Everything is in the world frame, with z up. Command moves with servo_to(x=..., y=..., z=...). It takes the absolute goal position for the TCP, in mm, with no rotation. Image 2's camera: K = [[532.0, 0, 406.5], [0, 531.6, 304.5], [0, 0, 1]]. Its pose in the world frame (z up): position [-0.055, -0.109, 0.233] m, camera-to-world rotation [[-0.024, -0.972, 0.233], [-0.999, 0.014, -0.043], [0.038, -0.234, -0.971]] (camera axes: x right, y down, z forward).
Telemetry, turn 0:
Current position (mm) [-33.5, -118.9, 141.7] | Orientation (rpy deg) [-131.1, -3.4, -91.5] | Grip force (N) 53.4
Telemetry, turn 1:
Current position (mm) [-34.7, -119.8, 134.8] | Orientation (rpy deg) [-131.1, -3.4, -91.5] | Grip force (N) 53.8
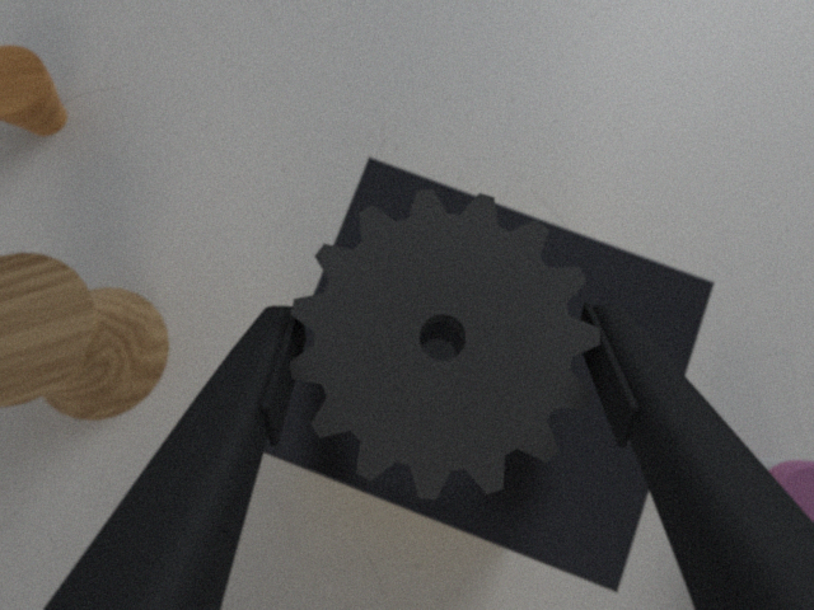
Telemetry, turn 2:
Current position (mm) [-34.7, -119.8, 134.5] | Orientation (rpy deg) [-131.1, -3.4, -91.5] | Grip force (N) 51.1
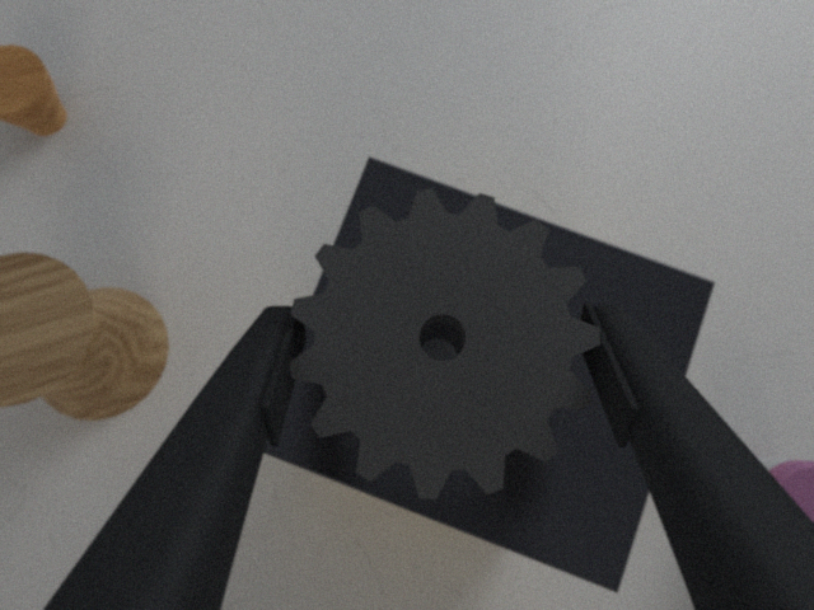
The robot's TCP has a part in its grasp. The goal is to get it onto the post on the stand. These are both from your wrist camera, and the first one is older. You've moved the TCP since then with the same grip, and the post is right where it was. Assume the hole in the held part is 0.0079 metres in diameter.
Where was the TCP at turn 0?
[-33.5, -118.9, 141.7]
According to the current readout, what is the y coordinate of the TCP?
-119.8 mm
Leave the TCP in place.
servo_to(x=-34.7, y=-119.8, z=134.5)
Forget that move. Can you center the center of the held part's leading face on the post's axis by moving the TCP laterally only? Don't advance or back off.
servo_to(x=-37.3, y=-119.6, z=134.2)
